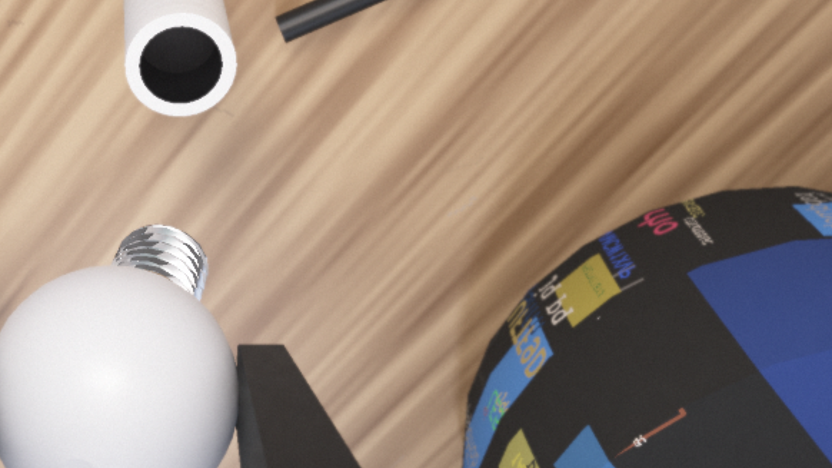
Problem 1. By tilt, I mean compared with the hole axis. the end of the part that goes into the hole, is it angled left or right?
right

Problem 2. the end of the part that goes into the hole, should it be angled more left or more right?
left

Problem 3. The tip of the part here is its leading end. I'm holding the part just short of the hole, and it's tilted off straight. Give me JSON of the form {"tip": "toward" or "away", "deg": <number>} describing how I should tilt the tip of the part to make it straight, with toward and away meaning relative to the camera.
{"tip": "toward", "deg": 2.4}

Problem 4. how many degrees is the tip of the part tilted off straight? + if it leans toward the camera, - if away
-2.4°

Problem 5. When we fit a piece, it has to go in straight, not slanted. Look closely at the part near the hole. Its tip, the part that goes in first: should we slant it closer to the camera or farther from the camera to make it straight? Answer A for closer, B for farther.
A

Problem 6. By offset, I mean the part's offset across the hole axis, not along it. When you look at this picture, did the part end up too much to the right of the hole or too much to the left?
left

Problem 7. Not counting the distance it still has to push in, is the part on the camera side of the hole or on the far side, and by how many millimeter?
On the far side, 8 mm.

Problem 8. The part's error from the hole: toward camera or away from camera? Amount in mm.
Away from camera, 8 mm.
